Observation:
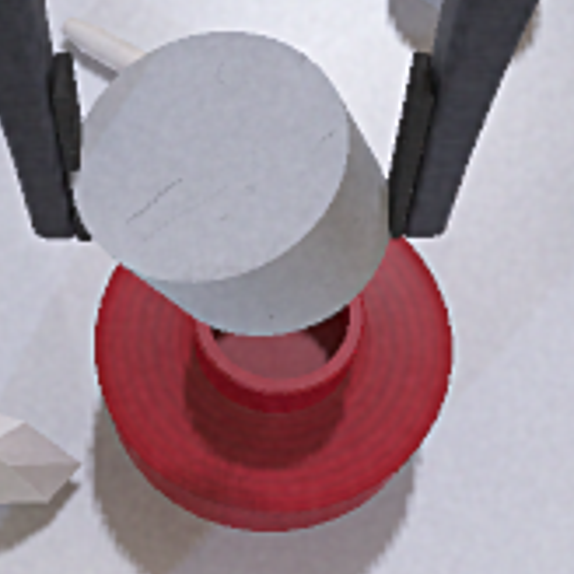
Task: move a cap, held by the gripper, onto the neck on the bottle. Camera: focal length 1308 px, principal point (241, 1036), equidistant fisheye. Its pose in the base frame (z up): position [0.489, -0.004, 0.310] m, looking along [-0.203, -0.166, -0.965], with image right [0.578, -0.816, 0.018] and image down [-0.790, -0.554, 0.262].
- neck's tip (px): (279, 313)
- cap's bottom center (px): (268, 221)
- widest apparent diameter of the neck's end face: 166 px
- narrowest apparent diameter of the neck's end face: 150 px
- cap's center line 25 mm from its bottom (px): (206, 153)
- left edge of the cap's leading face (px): (151, 219)
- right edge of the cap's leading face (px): (392, 228)
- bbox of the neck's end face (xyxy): [196, 239, 361, 390]
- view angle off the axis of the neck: 17 degrees
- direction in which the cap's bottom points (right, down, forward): [0.29, -0.26, 0.92]
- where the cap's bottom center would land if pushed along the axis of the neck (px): (257, 319)
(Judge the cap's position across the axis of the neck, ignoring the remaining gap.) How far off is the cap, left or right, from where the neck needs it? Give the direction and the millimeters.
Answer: 3 mm left
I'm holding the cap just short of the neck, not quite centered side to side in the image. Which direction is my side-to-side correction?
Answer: Rightward.
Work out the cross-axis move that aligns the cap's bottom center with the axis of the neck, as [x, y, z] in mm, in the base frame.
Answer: [2.9, -2.3, 0.0]
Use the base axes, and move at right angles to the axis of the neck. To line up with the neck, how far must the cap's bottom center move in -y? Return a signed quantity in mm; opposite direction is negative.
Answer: 2
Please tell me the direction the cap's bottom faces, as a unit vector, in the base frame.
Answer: [0.19, -0.25, -0.95]
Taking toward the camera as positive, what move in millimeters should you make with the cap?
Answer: -1 mm
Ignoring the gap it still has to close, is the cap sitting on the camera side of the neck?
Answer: Yes
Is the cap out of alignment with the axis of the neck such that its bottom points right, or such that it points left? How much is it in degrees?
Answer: right, 18 degrees
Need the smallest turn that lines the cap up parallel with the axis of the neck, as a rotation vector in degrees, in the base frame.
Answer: [15, 11, 0]
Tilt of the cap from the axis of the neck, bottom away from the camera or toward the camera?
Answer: away
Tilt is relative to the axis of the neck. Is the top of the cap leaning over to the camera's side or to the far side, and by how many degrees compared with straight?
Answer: To the camera's side, 3 degrees.
